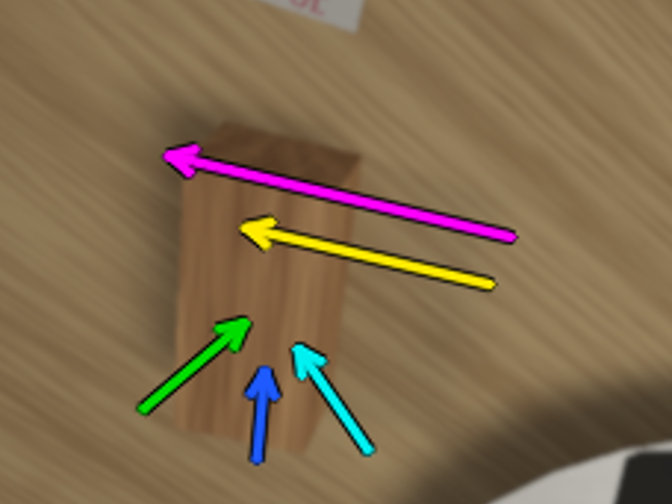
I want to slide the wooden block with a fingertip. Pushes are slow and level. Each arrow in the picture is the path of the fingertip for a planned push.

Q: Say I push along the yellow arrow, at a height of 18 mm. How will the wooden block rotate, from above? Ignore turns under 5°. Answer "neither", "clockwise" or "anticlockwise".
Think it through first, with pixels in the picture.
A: The push goes from (490, 284) to (246, 228).
In the picture, it goes mostly left.
The center of mass is at (265, 294). Projected to the push's height, it's at (257, 307).
The push's line passes above the center of mass.
Pushing left, above the center of mass, turns it counterclockwise.
Answer: anticlockwise
